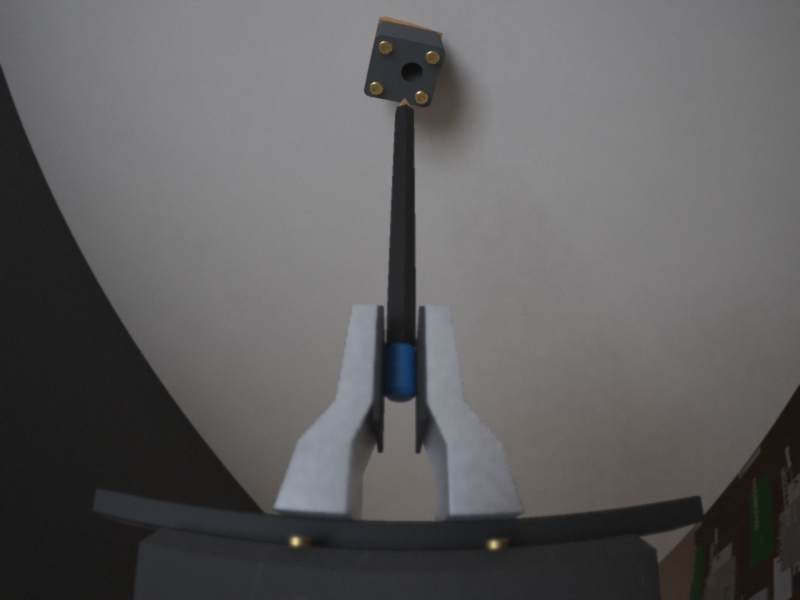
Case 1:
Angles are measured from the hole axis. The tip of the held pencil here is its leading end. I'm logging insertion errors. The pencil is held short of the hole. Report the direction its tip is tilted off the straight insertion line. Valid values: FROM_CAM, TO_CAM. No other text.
TO_CAM
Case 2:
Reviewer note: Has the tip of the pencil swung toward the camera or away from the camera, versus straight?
The tip has swung 8.3° toward the camera.
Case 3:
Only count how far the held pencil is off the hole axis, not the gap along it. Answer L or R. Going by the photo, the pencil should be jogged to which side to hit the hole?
R
